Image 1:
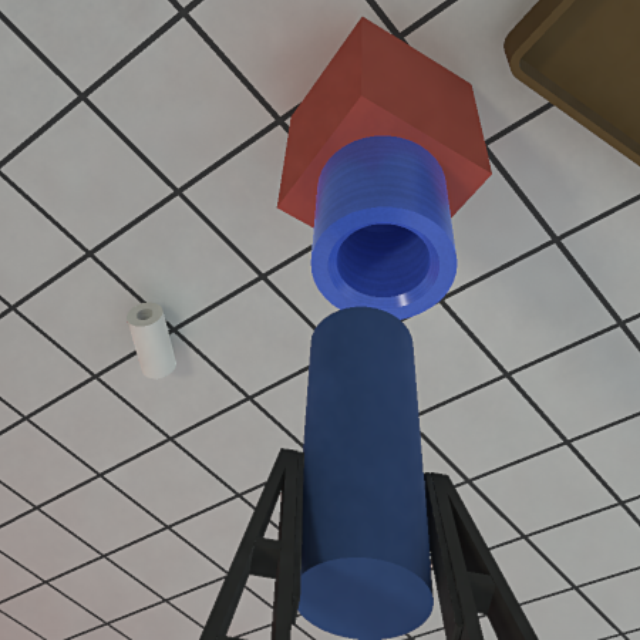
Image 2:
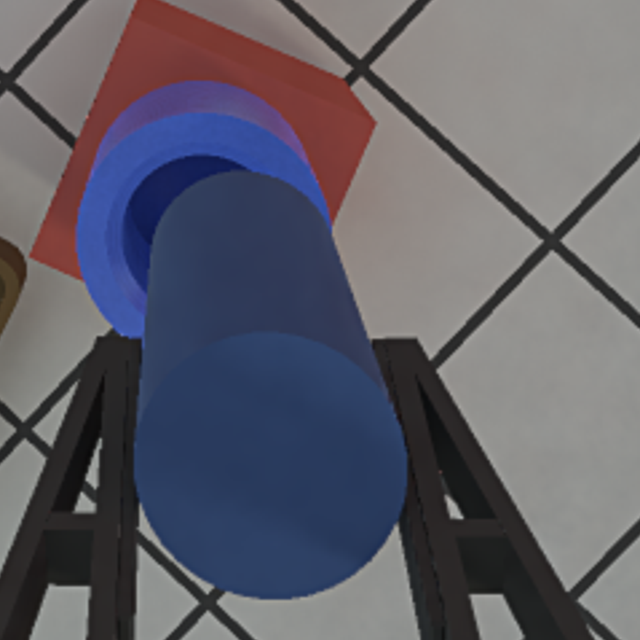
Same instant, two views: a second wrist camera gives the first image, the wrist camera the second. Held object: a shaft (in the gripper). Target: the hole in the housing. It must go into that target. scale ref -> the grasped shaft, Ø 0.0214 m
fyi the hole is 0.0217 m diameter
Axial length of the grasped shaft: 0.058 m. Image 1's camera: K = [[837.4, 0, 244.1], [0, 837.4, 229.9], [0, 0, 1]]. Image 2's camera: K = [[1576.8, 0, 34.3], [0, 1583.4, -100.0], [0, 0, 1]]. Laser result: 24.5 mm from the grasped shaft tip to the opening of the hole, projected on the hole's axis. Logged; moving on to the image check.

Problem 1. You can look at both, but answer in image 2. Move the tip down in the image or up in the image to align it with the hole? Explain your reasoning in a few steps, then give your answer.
Tip at (243, 262), hole at (203, 239)
Gap along the axis ≈ 24.5 mm
Pushed straight in, it lands at (236, 217)
Its miss has a component of 23.6 px up in the image
Scale that way ≈ 7.63 px/mm
Offset = 23.6 / 7.63 = 3.1 mm
So: Down
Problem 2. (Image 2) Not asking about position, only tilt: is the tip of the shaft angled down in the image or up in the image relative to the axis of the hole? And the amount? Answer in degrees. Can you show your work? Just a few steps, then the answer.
Tip at (243, 262)
50 mm back along its center line: (264, 426)
If it were straight, that would be at (264, 408)
The difference has a component of 17.9 px down in the image
At about 11.88 px/mm, that's 17.9 / 11.88 = 1.5 mm
Its rear end leans asin(1.5 / 50) = 2° that way, so its tip points up in the image
So: Up, 2 deg
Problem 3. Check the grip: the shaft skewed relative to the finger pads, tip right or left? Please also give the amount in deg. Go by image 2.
0 deg
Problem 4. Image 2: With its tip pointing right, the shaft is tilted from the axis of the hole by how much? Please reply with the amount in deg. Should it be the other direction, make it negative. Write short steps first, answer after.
Tip at (243, 262)
50 mm back along its center line: (264, 426)
If it were straight, that would be at (264, 408)
The difference has a component of 0.4 px left
At about 12.02 px/mm, that's 0.4 / 12.02 = 0.0 mm
Its rear end leans asin(0.0 / 50) = 0° that way
So: 0
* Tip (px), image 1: (361, 346)
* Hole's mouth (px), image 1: (383, 266)
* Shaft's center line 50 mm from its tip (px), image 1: (362, 553)
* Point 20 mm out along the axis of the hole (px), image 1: (384, 324)
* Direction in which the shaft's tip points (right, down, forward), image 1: [0.11, -0.55, 0.82]
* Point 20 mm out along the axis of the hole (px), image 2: (205, 278)
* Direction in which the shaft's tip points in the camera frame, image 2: [0.10, -0.05, 0.99]
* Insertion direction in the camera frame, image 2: [0.10, -0.02, 1.00]
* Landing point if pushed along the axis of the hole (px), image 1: (362, 273)
